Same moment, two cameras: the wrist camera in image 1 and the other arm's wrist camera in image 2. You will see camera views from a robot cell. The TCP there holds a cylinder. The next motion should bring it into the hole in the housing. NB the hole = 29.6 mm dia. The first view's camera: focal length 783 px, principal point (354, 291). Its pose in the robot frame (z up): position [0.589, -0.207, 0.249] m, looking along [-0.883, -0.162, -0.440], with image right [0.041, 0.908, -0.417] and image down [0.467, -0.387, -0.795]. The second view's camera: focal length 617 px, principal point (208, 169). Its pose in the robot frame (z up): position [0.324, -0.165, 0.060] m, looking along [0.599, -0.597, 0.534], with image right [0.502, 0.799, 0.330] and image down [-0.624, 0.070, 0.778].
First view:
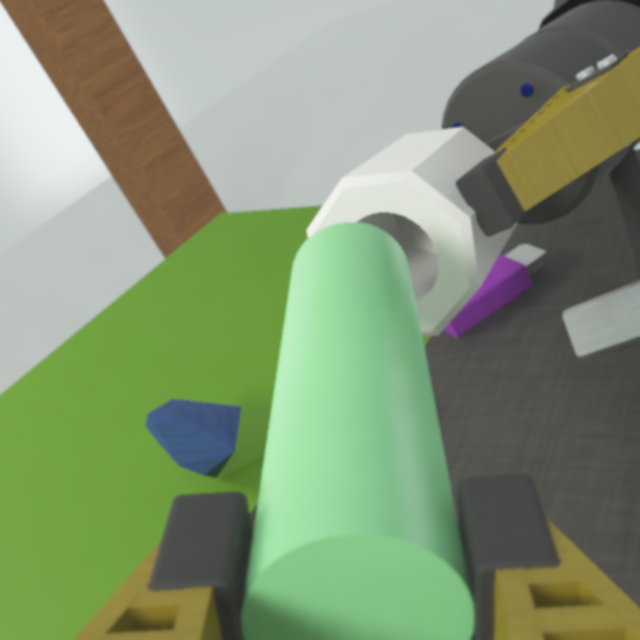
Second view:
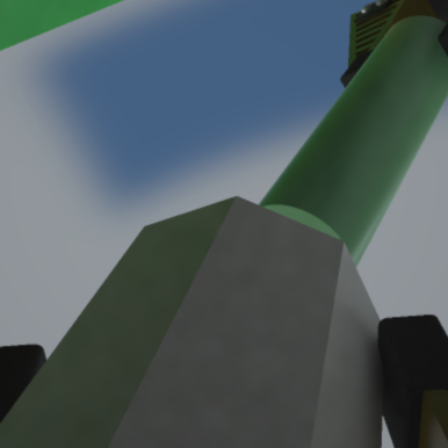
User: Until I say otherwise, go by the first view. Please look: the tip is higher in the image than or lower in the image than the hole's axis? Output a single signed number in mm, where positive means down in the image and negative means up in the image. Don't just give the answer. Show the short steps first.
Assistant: Tip at (350, 277), hole at (389, 261)
Gap along the axis ≈ 32.6 mm
Pushed straight in, it lands at (391, 236)
Its miss has a component of 25.4 px up in the image
Scale that way ≈ 3.27 px/mm
Offset = 25.4 / 3.27 = 7.8 mm
Answer: -7.8
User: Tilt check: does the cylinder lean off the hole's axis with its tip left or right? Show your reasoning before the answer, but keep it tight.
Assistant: Tip at (350, 277)
50 mm back along its center line: (353, 384)
If it were straight, that would be at (258, 369)
The difference has a component of 88.5 px right
At about 4.84 px/mm, that's 88.5 / 4.84 = 18.3 mm
Its rear end leans asin(18.3 / 50) = 21° that way, so its tip points left
Answer: Left
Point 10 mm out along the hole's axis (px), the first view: (377, 273)
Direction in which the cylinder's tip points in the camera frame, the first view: [-0.01, -0.43, 0.90]
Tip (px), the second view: (297, 250)
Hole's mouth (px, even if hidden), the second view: (248, 308)
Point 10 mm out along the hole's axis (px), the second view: (258, 280)
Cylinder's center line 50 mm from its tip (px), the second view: (367, 140)
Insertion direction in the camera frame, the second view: [-0.27, 0.42, -0.87]
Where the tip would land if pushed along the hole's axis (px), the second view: (273, 335)
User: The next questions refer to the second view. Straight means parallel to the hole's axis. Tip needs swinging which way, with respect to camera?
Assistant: Toward the camera.
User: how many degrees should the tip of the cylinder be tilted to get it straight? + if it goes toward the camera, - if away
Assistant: +18°
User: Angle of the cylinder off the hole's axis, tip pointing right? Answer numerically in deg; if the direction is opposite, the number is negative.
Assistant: -12
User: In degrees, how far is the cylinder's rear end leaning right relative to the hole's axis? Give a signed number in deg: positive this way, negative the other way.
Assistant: 12
